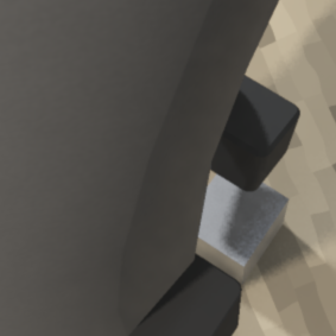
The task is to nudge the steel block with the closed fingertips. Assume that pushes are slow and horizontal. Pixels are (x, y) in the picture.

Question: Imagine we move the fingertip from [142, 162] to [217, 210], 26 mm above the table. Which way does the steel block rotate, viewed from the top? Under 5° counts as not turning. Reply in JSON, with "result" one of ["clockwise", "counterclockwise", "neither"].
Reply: {"result": "neither"}

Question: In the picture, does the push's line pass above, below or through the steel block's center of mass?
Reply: Through it

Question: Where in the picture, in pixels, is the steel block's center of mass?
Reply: [234, 224]

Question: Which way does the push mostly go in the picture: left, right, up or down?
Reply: right
